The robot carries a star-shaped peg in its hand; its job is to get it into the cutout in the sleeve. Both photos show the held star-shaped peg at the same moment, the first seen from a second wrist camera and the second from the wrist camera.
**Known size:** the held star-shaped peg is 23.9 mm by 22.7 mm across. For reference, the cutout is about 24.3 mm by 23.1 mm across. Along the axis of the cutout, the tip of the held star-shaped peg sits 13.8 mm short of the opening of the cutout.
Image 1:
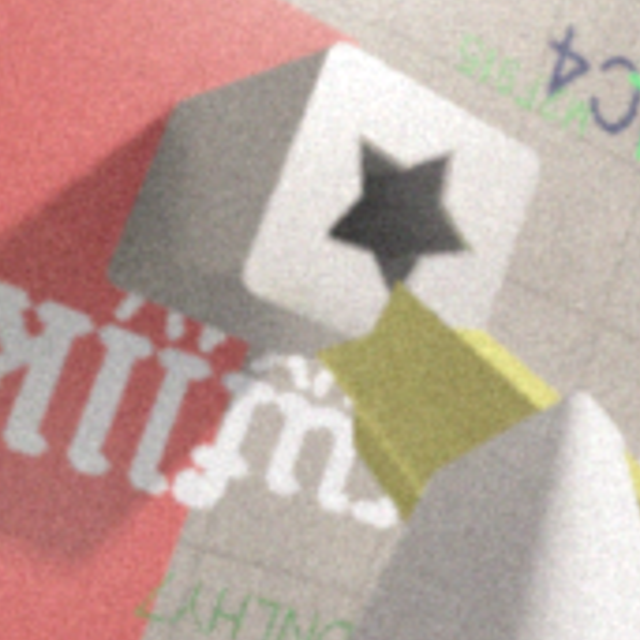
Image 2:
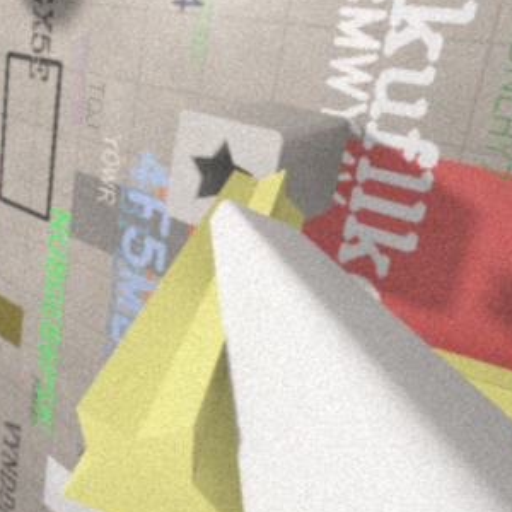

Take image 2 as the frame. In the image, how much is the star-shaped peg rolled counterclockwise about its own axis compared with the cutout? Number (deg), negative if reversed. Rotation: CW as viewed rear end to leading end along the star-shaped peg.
-23

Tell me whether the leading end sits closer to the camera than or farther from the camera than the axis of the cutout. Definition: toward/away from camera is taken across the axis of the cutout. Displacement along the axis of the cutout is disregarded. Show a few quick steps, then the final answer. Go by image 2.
Image 2: leading end at (262, 202), cutout at (218, 177)
Image 1: leading end at (400, 367), cutout at (402, 216)
Let g be the gap along the axis, d the offset away from image 2's camera, and s the offset downward in image 2
s ≈ 12.0 mm
In image 2 it looks -10.0 mm out along the axis: 0.51 g + 0.86 d - 0.05 s = -10.0
In image 1 it looks 20.4 mm across the axis (down is positive): -0.99 d + 0.11 s = 20.4
Solving: g = 14.1 mm, d = -19.3 mm
=> closer

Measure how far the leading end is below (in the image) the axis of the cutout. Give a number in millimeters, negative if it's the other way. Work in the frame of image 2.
+12.0

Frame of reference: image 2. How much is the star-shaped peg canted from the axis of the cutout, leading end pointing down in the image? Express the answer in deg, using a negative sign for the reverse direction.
-13

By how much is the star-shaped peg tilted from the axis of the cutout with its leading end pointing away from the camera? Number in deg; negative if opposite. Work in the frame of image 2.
+14
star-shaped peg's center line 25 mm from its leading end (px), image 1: (466, 440)
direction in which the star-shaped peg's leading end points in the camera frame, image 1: [-0.30, -0.28, 0.91]
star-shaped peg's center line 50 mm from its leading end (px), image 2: (230, 276)
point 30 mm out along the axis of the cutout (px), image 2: (169, 192)
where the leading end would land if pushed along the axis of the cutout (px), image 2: (281, 194)
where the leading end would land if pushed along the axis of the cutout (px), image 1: (354, 360)
